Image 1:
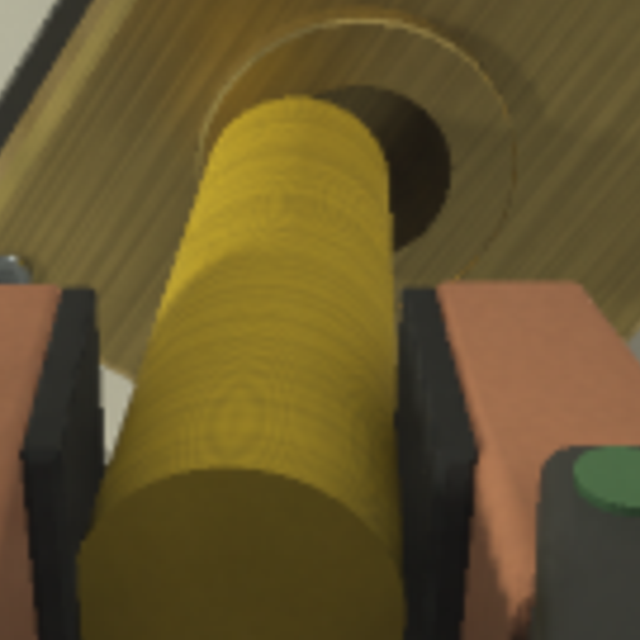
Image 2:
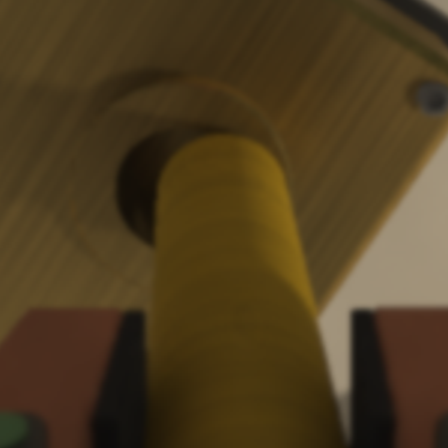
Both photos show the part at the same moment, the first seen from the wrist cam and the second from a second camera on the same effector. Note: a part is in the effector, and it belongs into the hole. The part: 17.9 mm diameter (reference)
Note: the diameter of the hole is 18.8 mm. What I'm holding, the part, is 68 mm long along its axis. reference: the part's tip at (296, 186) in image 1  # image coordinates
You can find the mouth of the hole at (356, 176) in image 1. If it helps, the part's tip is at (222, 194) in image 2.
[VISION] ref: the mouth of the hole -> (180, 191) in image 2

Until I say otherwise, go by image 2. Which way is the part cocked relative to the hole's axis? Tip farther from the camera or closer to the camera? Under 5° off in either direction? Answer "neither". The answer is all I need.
neither
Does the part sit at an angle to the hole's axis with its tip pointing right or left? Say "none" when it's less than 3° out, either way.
left
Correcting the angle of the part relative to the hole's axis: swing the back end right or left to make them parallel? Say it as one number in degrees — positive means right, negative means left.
-5
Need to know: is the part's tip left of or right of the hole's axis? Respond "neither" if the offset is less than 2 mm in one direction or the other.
right
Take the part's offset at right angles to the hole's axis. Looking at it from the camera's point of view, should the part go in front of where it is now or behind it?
behind
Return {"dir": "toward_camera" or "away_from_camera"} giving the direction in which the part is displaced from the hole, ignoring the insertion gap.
{"dir": "toward_camera"}
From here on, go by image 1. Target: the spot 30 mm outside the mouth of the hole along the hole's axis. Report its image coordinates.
(382, 321)
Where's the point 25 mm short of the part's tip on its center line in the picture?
(282, 288)
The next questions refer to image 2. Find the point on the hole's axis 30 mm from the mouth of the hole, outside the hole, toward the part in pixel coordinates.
(158, 282)
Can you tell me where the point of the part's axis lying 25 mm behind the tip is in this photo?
(229, 281)
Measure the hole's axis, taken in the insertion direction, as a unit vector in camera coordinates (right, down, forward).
[0.00, -0.18, 0.98]
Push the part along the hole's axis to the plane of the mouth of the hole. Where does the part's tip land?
(222, 189)
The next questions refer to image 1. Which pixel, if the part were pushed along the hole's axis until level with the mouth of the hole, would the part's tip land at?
(296, 178)
